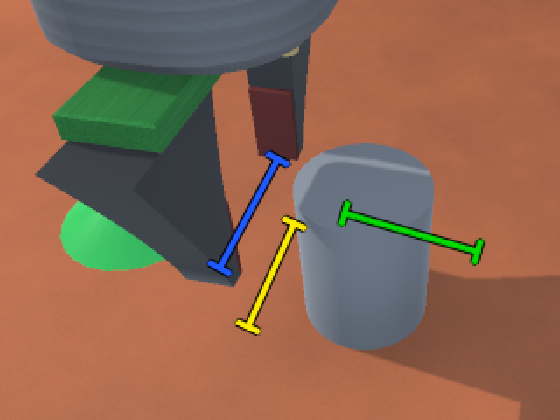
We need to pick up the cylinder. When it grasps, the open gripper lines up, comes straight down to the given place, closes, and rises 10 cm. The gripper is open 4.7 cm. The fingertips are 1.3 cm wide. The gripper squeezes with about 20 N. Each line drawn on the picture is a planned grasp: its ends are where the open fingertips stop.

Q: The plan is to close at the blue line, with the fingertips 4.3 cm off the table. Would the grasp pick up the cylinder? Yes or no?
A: No
